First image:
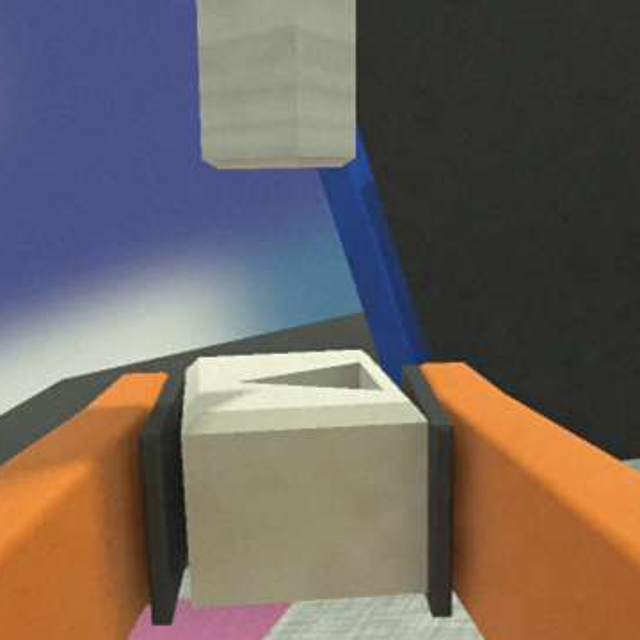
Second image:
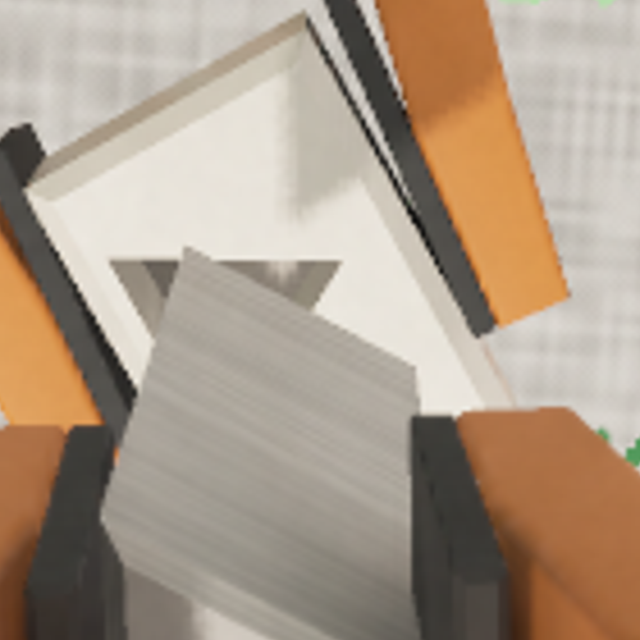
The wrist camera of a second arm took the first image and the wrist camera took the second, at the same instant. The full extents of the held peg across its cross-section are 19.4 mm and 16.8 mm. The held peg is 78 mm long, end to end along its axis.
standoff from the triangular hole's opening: 25.9 mm
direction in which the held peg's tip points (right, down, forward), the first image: [0.02, 0.97, 0.23]
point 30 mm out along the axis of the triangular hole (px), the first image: [319, 131]

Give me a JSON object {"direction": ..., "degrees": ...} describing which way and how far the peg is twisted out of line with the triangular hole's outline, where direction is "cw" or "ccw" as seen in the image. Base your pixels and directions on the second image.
{"direction": "cw", "degrees": 27.2}

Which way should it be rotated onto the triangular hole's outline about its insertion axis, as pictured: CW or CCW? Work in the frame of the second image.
CCW
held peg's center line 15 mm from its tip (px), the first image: [283, 35]
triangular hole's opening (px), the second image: [223, 327]
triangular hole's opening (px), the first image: [326, 377]
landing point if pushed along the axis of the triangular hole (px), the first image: [292, 379]
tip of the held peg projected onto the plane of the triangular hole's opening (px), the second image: [267, 304]
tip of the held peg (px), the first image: [285, 167]

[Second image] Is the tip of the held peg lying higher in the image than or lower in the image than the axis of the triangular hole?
higher

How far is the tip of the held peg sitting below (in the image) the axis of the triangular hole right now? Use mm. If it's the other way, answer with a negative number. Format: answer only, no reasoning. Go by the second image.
-2.0
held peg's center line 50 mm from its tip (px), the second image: [242, 553]
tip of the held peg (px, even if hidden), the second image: [265, 367]
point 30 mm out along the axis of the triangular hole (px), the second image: [214, 404]

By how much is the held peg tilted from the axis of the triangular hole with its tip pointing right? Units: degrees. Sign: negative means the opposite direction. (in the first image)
-1.2
